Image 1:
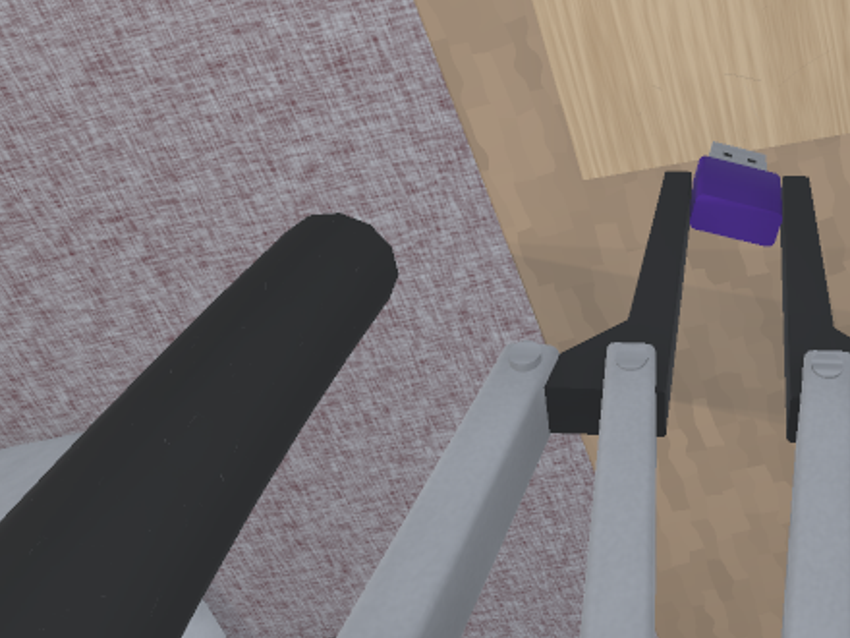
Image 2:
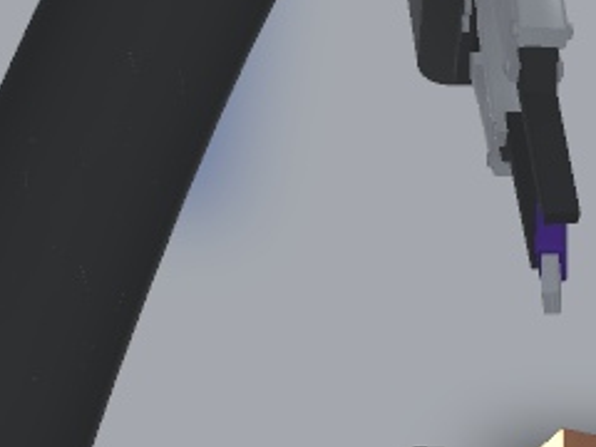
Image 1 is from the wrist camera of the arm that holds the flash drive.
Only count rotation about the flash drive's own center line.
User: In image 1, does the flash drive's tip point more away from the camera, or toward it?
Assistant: Away

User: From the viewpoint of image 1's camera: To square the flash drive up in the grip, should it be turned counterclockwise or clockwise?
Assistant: Counterclockwise

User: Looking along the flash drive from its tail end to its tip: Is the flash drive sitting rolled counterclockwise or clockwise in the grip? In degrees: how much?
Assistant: Clockwise, 13.2 deg

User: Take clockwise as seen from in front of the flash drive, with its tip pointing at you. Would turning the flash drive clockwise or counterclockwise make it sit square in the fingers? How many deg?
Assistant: Clockwise, 13.2 deg

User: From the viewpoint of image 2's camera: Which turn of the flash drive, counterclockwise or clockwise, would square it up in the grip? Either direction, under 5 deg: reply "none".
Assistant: Clockwise
